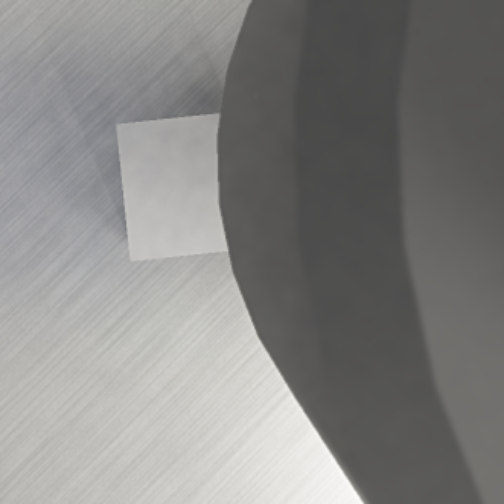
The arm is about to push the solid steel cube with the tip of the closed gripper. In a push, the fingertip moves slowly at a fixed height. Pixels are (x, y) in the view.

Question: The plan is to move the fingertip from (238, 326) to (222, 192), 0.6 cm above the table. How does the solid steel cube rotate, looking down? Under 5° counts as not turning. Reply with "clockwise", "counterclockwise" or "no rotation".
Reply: counterclockwise
